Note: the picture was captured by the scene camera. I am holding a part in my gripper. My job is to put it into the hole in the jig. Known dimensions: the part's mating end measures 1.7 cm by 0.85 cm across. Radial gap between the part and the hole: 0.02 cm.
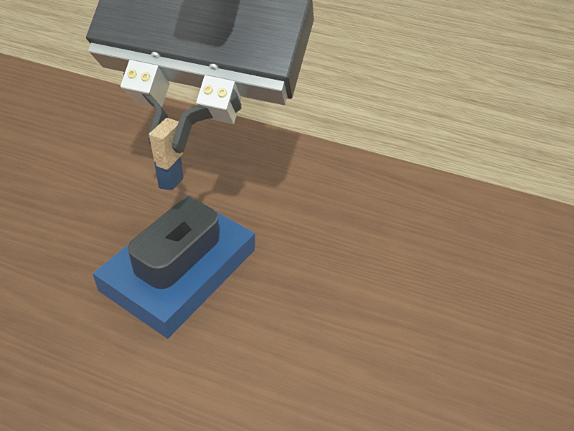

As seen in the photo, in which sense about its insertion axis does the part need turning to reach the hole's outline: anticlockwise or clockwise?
clockwise
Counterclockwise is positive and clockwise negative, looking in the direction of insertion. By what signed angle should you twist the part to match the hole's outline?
-9°
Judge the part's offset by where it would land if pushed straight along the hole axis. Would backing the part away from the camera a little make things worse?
Yes
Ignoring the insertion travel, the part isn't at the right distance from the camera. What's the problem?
It's too far from the camera.
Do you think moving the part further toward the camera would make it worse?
No
